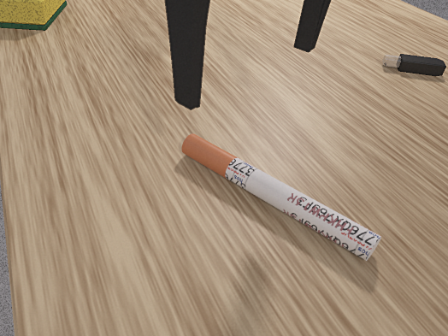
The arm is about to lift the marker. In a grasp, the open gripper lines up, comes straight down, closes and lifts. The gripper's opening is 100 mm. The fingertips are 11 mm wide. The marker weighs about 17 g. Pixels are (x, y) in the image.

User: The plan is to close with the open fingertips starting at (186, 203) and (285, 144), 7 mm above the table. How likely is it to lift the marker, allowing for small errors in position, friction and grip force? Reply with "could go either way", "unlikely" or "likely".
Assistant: likely
